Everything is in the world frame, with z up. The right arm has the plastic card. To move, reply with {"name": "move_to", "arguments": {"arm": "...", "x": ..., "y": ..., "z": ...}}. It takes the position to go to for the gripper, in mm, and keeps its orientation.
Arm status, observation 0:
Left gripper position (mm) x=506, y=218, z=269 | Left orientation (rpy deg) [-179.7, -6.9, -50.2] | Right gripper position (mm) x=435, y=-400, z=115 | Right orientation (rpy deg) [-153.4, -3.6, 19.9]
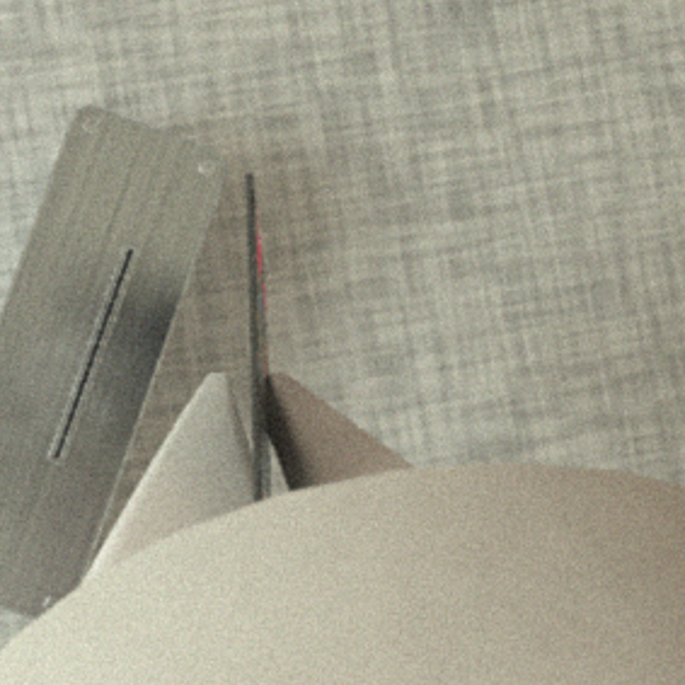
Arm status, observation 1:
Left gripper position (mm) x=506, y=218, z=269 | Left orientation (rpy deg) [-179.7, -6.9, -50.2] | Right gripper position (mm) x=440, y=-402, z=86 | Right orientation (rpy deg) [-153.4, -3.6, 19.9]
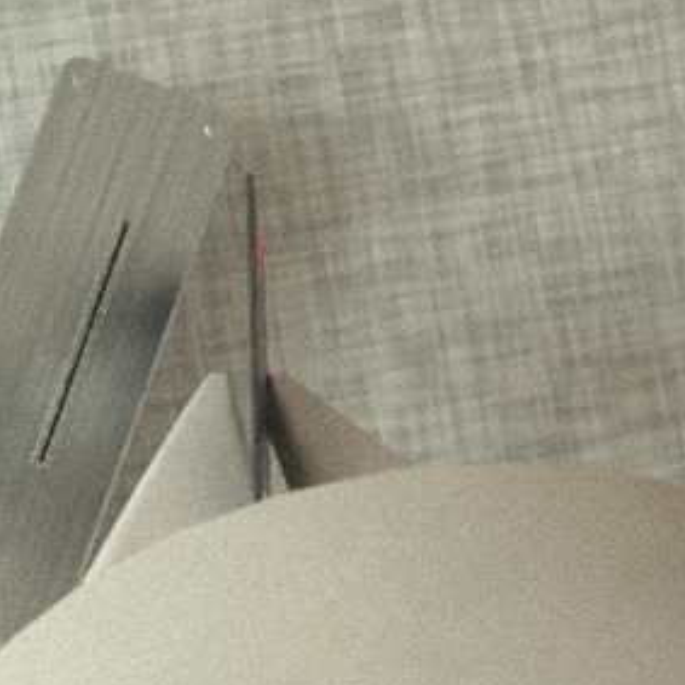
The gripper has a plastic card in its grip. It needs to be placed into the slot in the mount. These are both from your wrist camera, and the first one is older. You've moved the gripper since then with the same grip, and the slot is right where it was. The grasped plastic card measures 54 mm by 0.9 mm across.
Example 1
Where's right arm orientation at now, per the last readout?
[-153.4, -3.6, 19.9]
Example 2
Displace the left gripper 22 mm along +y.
{"name": "move_to", "arguments": {"arm": "left", "x": 506, "y": 240, "z": 269}}
